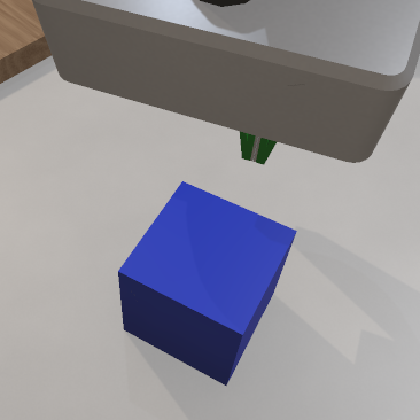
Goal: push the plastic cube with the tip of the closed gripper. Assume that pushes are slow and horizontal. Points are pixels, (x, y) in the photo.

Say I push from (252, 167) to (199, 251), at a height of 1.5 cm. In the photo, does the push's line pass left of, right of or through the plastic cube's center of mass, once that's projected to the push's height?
Left of it

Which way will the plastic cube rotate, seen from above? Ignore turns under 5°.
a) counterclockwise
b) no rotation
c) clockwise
a
